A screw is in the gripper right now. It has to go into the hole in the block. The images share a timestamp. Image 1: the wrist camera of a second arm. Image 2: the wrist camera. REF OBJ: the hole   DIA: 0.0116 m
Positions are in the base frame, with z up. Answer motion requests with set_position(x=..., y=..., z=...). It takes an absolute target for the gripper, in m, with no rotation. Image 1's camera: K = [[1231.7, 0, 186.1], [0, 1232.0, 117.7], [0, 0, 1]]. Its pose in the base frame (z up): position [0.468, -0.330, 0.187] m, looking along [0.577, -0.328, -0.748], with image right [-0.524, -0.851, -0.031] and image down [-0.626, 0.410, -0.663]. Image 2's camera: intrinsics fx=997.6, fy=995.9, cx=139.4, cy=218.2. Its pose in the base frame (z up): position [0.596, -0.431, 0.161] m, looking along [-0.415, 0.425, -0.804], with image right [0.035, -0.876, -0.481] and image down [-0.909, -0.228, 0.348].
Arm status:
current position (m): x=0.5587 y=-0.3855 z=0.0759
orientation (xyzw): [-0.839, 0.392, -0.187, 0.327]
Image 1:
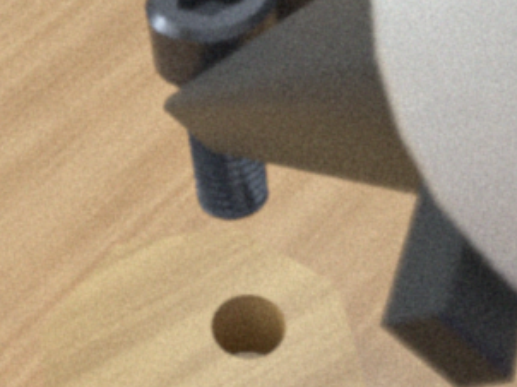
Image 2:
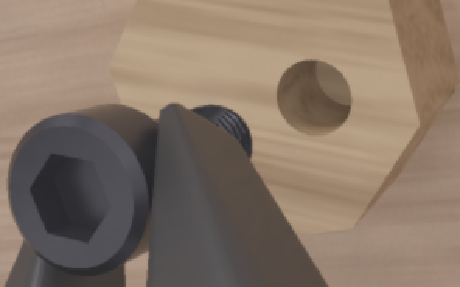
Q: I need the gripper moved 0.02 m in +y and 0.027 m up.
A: set_position(x=0.5587, y=-0.3655, z=0.1029)

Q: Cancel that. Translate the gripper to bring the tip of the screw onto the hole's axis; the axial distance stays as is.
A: set_position(x=0.5567, y=-0.3869, z=0.0759)

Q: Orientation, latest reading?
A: [-0.839, 0.392, -0.187, 0.327]
